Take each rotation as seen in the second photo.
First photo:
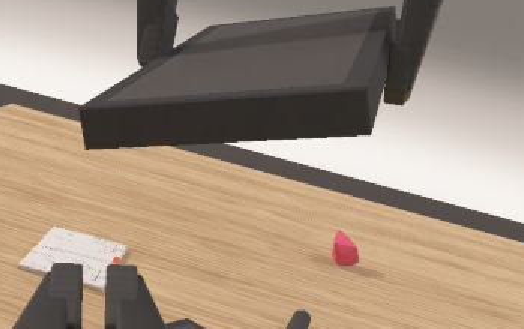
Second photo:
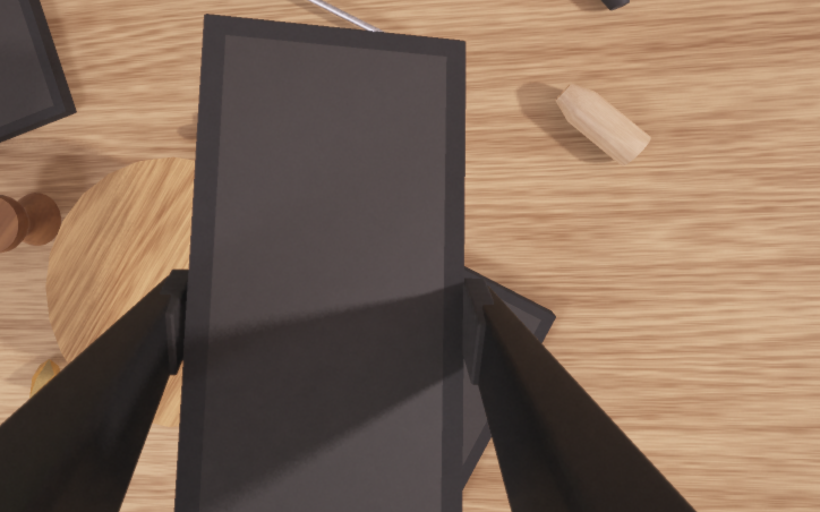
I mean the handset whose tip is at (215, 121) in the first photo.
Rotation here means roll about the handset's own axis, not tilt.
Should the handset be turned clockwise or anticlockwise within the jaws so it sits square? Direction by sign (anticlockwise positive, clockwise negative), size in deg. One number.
11
